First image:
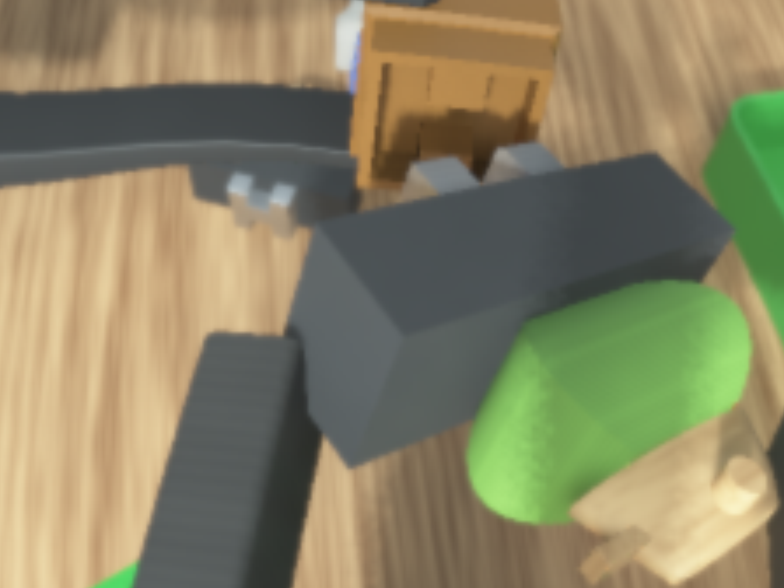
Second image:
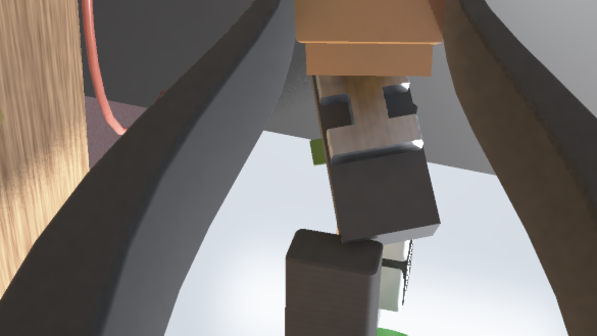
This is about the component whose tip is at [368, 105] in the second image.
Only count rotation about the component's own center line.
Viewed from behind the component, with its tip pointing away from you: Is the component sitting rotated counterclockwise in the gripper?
no
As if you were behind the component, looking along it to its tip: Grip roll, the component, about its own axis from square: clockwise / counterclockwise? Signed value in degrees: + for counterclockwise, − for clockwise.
-26
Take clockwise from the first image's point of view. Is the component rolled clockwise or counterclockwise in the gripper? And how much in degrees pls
clockwise, 26°
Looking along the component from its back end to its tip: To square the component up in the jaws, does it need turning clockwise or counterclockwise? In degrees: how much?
counterclockwise, 26°
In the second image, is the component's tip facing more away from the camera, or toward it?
toward
